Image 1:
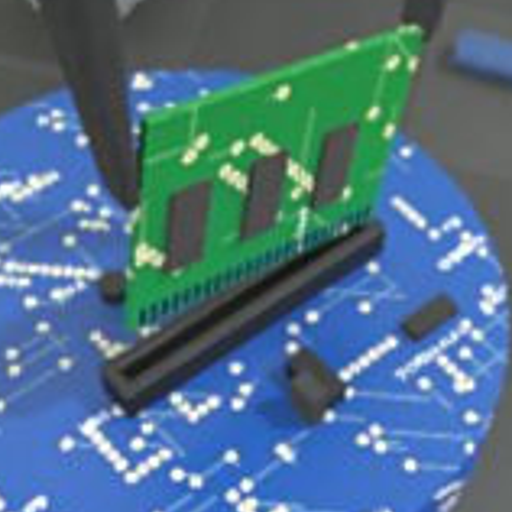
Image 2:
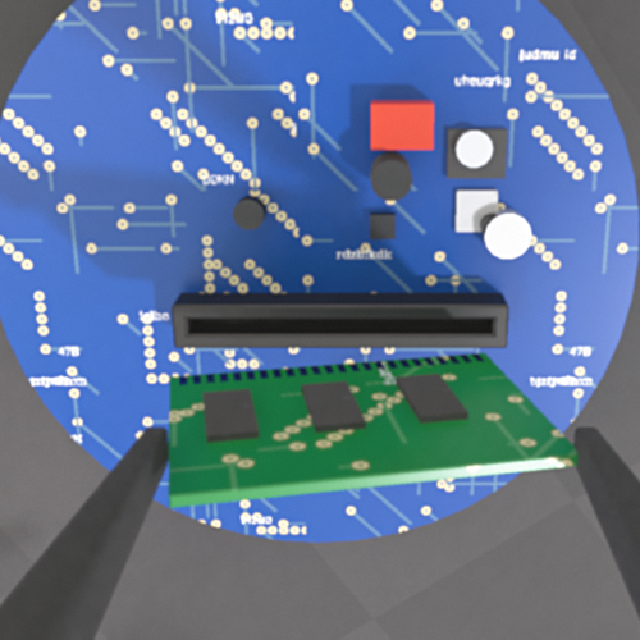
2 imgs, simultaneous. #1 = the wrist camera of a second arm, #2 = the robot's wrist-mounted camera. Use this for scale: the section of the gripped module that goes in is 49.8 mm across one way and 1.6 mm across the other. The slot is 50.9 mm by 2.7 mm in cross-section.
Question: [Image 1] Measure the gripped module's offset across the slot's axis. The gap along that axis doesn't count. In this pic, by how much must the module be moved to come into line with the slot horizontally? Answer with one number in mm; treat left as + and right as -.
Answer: +1.2 mm
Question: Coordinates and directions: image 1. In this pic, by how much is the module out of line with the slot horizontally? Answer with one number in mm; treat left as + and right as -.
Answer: -1.2 mm
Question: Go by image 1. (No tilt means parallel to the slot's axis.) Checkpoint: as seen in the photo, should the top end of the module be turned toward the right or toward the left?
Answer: left
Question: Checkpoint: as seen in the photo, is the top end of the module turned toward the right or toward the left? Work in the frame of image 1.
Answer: right
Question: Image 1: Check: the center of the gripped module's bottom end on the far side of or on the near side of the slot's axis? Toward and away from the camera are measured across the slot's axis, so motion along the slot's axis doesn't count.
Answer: near side
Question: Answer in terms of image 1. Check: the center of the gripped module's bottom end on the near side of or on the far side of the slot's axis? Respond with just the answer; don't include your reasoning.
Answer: near side
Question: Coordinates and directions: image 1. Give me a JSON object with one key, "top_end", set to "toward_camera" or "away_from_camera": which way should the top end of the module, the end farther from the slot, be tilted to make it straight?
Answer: {"top_end": "toward_camera"}
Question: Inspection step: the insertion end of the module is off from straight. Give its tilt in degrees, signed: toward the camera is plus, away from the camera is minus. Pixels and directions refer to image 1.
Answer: 9°
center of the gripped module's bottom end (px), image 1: [257, 269]
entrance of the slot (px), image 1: [250, 292]
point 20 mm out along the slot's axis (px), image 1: [248, 213]
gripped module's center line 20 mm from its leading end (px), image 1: [276, 169]
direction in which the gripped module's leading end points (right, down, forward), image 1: [-0.23, 0.63, 0.74]
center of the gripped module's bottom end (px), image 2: [332, 368]
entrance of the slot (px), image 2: [340, 327]
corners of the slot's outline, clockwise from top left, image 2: [186, 319], [493, 319], [493, 335], [187, 335]
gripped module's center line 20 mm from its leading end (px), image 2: [356, 420]
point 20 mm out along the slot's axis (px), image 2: [335, 374]
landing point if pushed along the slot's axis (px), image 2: [334, 345]
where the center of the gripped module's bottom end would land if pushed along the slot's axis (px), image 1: [257, 307]
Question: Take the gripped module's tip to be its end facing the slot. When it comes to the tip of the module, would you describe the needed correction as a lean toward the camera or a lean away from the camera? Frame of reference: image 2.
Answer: Toward
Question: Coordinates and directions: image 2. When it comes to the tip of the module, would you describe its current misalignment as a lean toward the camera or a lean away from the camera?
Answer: Away
